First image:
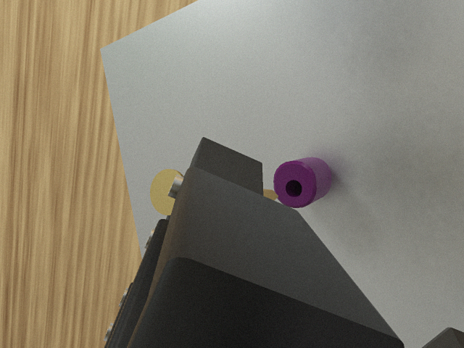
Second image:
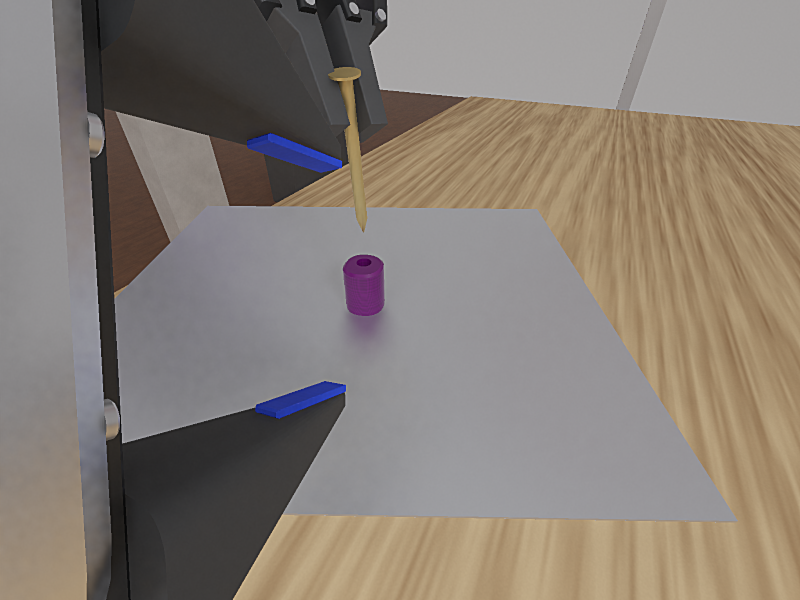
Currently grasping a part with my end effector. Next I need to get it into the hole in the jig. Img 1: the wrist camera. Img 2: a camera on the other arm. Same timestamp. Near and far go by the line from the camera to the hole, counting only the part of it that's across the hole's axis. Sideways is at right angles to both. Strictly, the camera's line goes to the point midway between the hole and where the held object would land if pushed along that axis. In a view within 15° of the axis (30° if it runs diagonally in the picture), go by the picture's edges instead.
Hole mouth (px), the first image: (293, 188)
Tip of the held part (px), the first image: (277, 196)
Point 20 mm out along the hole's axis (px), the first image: (278, 194)
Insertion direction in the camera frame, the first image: [0.50, -0.11, 0.86]
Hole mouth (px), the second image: (363, 262)
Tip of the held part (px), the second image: (363, 231)
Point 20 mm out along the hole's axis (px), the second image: (361, 231)
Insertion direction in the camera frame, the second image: [-0.01, 0.79, 0.62]
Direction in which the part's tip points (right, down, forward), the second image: [0.02, 0.67, 0.74]
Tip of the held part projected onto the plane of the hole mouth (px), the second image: (365, 261)
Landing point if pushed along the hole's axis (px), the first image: (292, 190)
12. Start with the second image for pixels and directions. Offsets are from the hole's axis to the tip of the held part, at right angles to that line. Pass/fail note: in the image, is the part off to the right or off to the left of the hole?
Off to the right
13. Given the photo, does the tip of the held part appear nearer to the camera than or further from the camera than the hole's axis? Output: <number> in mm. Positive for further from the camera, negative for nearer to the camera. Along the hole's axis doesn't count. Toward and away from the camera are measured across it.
0.7
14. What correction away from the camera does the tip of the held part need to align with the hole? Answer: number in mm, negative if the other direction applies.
-0.7
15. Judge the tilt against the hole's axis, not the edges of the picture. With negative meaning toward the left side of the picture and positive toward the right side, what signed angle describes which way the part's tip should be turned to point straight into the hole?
-3°
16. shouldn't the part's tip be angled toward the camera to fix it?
yes
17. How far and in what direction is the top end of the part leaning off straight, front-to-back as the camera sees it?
10° toward the camera
